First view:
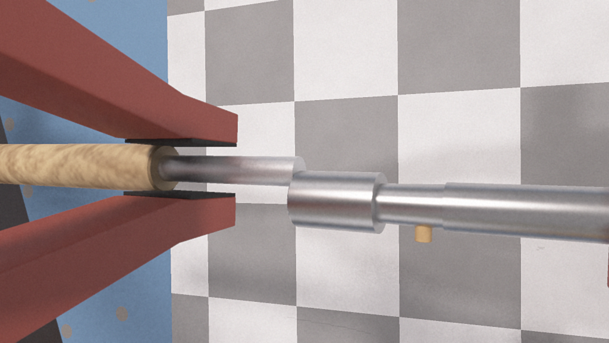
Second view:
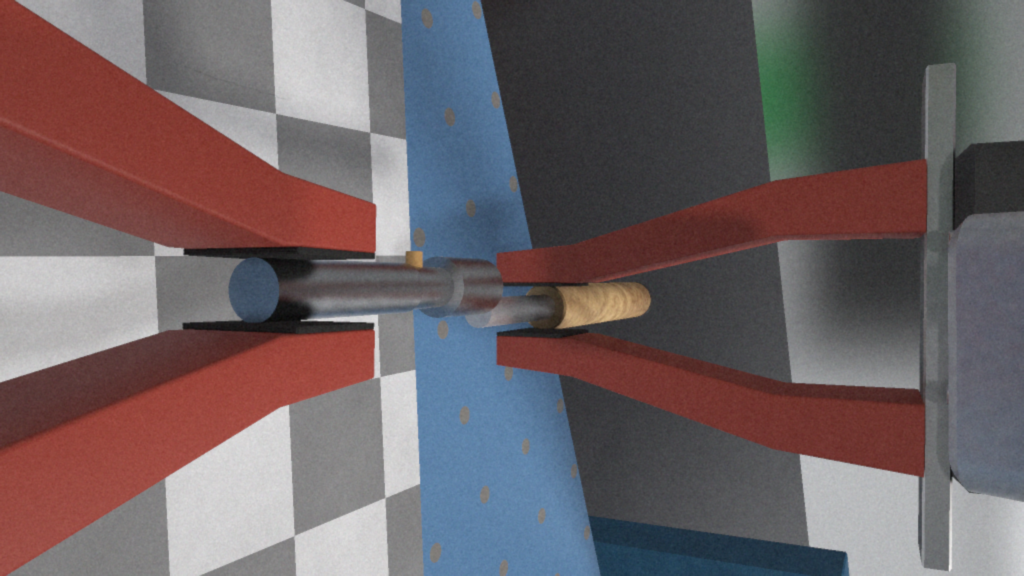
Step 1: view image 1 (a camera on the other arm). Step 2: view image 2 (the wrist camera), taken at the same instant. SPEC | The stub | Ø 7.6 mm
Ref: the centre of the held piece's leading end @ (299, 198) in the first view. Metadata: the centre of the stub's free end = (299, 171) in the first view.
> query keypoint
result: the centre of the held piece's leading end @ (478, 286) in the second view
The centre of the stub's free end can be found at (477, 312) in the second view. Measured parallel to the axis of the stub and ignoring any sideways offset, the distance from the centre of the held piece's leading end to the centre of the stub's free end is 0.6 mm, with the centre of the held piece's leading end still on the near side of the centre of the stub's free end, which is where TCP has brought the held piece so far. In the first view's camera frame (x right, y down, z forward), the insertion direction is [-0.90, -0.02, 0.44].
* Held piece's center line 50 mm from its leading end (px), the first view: (522, 211)
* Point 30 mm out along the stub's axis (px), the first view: (420, 175)
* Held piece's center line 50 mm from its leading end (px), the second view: (359, 288)
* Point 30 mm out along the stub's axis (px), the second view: (414, 318)
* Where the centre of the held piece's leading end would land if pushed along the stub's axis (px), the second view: (479, 286)
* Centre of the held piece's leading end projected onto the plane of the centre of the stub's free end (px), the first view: (297, 198)
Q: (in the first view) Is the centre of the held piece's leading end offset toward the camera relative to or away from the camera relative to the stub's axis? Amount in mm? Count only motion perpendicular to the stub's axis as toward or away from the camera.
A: Toward, 0.3 mm
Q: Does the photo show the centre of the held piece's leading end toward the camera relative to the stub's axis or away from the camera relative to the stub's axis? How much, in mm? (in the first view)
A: Toward, 0.3 mm
